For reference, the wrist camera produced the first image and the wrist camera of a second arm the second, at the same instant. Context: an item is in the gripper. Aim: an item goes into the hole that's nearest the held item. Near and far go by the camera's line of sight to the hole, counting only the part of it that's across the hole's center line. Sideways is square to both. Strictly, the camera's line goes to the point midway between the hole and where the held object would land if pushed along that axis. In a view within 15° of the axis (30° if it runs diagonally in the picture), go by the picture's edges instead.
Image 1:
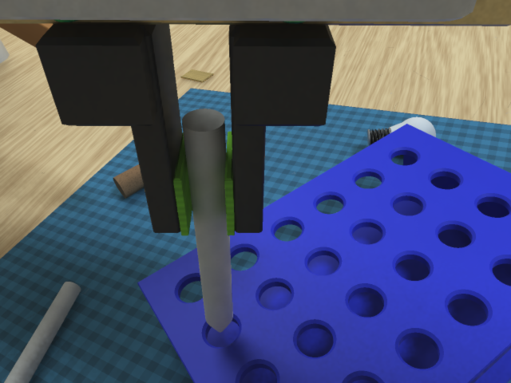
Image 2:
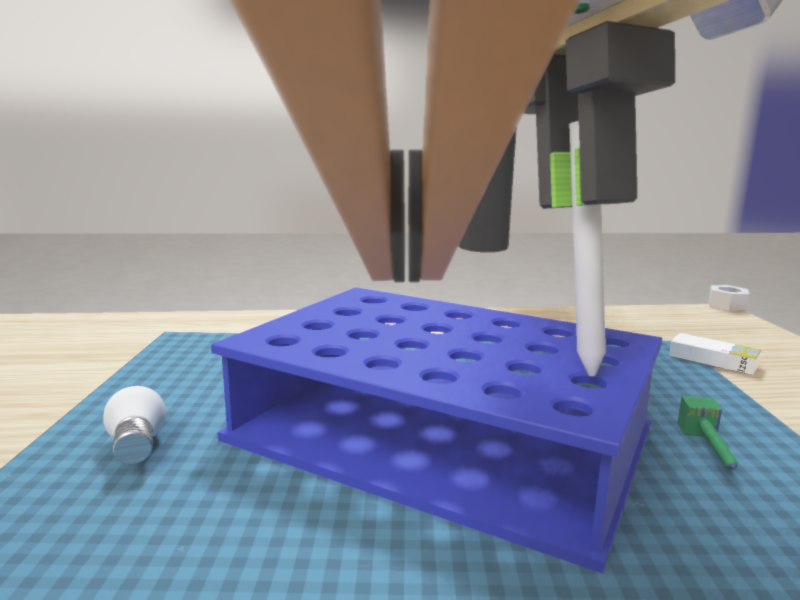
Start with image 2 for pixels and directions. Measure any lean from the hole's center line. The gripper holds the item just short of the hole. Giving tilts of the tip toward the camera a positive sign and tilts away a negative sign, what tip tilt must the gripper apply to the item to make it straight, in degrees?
-7°
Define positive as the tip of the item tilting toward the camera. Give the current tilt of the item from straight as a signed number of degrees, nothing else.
7
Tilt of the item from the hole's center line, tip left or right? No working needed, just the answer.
right
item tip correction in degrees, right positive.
-7
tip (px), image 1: [220, 329]
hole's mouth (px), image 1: [221, 329]
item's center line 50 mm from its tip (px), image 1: [212, 235]
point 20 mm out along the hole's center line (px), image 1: [208, 297]
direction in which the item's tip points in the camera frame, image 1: [-0.01, 0.75, 0.66]
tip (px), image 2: [592, 375]
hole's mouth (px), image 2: [589, 380]
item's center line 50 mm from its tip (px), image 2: [587, 235]
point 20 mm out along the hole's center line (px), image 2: [595, 327]
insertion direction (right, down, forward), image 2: [-0.02, 0.96, 0.27]
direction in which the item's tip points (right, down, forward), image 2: [0.06, 0.99, 0.11]
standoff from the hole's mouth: 1.7 mm
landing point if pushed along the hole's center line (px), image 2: [591, 379]
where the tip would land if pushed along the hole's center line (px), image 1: [221, 331]
